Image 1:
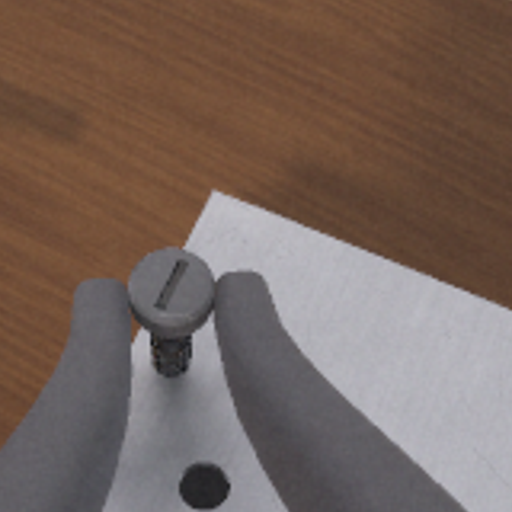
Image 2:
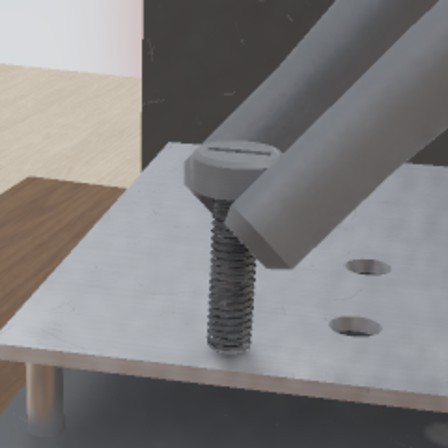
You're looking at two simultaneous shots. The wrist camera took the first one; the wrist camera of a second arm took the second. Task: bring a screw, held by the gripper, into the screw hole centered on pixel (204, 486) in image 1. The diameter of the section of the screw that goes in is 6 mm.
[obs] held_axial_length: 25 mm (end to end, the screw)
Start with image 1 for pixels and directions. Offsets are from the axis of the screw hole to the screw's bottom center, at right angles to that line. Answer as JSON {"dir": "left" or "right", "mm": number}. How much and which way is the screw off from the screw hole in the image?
{"dir": "left", "mm": 6}
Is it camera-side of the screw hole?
No.
